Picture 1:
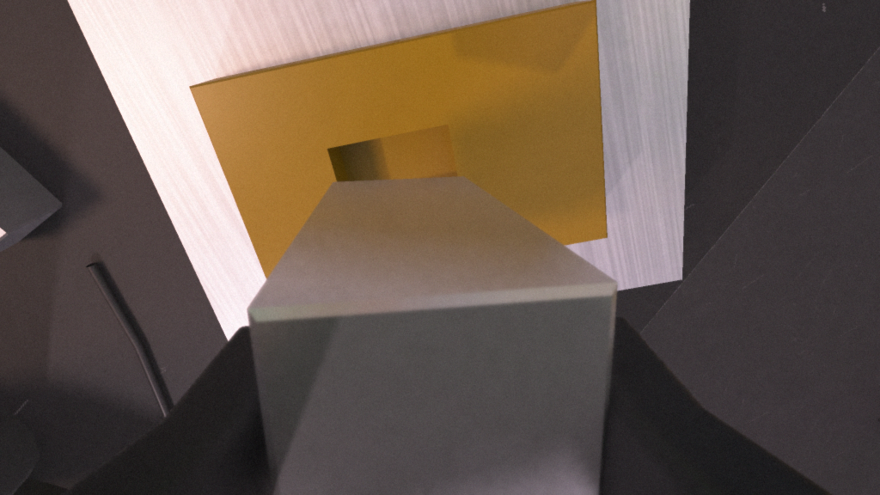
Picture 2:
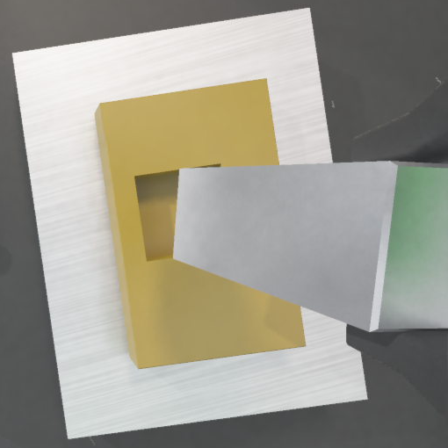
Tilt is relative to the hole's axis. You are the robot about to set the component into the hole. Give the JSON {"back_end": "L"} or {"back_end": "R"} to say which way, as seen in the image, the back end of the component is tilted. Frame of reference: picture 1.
{"back_end": "R"}
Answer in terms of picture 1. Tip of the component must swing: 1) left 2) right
2
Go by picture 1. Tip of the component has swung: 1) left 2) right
1
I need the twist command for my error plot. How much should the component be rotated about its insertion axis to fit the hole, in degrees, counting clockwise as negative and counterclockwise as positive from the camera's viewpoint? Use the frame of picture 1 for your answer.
10.1°
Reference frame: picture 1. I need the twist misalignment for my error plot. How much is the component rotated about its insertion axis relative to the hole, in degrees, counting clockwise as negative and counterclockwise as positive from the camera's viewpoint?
-10.1°
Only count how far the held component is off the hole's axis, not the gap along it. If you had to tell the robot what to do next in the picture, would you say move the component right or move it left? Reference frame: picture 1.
I'd say move it left.
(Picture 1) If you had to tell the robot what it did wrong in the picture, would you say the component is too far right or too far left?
I'd say it's too far right.
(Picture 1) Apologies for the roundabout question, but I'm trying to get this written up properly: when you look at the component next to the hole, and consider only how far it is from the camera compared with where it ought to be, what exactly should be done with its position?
Move it farther from the camera
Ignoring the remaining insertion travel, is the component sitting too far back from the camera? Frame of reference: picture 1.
No.
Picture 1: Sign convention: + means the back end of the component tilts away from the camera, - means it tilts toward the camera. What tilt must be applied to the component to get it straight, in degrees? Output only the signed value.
+11.3
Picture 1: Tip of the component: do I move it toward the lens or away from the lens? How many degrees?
Toward the lens, 11.3°
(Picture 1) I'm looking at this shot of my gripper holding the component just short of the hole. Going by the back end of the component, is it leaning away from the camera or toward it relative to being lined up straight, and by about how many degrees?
Toward the camera, 11.3°
